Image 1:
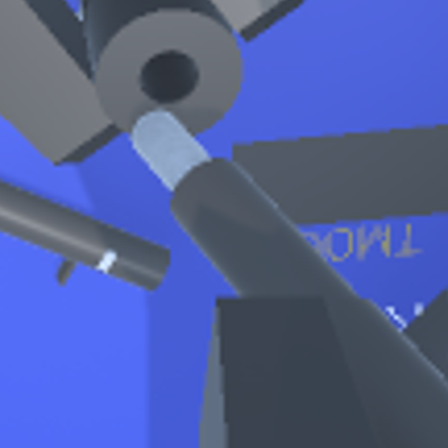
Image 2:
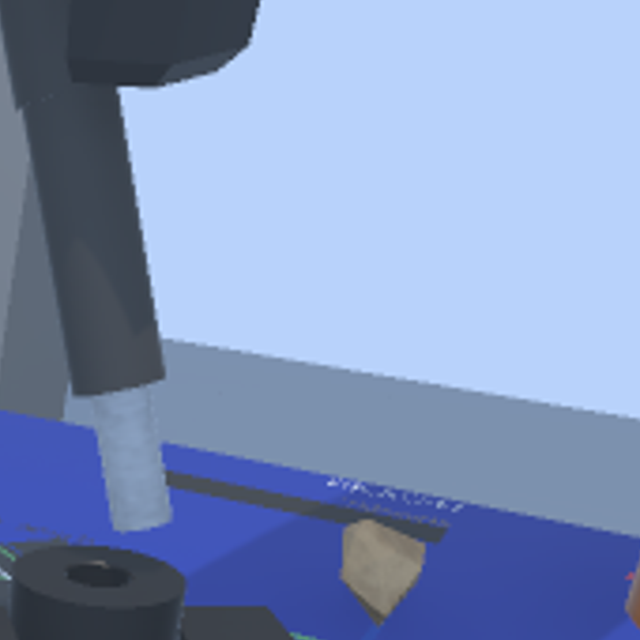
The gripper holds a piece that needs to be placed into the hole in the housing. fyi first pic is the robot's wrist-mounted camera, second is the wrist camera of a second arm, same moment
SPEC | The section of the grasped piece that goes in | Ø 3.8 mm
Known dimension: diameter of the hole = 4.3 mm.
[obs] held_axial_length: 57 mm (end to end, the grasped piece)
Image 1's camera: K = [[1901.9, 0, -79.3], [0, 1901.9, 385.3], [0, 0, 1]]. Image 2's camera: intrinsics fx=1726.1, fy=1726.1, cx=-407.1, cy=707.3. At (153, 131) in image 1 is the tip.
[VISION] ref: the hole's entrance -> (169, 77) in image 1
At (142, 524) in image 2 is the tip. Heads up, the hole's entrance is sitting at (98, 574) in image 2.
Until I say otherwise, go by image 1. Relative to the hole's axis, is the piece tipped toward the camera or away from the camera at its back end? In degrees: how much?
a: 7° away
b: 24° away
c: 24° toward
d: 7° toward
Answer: a

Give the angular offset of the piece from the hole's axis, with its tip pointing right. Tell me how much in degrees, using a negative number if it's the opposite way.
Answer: -18

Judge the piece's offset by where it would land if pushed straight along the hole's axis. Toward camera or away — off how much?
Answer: 2.5 mm away from the camera.

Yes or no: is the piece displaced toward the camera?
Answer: No
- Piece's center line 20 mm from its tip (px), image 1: (279, 275)
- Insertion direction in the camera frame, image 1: [-0.01, -0.59, 0.80]
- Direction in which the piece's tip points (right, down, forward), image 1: [-0.34, -0.59, 0.74]
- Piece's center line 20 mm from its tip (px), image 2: (90, 219)
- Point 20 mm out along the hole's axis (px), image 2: (138, 269)
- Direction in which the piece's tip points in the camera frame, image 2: [0.23, 0.95, 0.20]
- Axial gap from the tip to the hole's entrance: 3.0 mm
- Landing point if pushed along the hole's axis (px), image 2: (136, 566)
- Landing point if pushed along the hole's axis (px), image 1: (148, 112)

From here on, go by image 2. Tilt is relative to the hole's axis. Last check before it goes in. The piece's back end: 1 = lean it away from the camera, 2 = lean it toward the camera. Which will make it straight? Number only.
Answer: 2

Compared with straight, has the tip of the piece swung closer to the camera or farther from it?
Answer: closer
